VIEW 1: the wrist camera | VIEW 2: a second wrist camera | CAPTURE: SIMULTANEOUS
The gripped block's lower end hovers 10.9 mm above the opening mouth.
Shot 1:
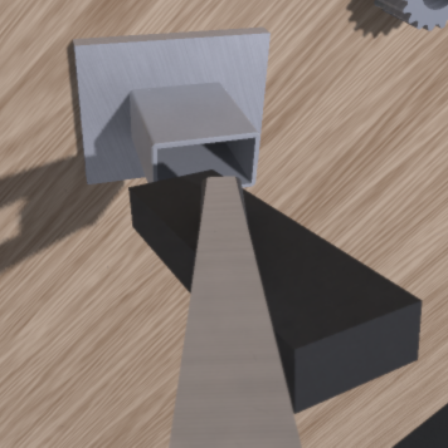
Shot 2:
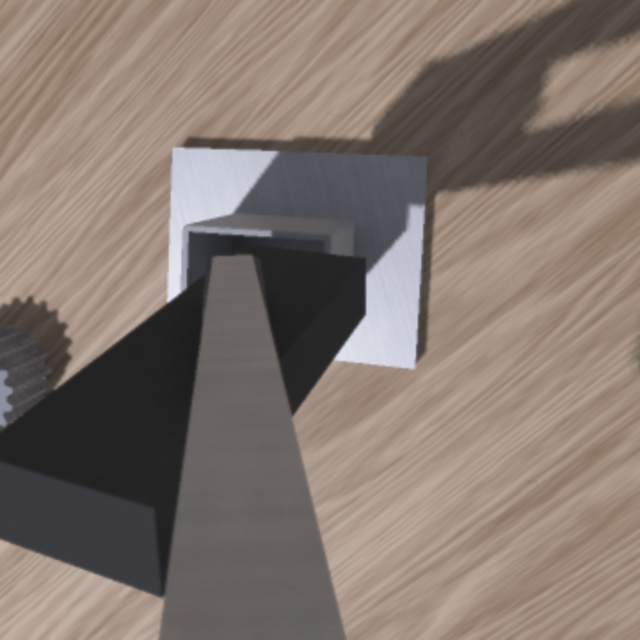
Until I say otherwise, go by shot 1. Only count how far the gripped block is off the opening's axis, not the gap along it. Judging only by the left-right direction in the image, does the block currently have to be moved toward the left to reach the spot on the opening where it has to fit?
No
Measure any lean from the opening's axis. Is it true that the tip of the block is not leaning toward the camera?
Yes
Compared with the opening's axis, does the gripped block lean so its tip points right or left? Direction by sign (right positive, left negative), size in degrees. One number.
-14
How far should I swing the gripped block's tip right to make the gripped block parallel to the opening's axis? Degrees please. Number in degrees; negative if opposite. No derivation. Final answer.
14
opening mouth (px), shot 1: (206, 166)
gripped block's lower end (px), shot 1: (173, 197)
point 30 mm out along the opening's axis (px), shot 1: (238, 226)
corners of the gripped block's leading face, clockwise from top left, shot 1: (128, 187), (212, 169), (214, 206), (132, 226)
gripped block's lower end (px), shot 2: (303, 278)
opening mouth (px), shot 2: (253, 274)
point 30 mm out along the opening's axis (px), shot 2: (213, 296)
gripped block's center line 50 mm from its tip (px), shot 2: (184, 398)
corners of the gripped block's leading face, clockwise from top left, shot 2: (244, 243), (366, 257), (365, 315), (246, 297)
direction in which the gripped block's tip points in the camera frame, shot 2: [0.46, -0.29, 0.84]
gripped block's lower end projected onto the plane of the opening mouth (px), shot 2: (312, 271)
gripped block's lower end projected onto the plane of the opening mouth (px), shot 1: (164, 177)
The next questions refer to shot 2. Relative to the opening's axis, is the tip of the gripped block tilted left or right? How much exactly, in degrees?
right, 10°
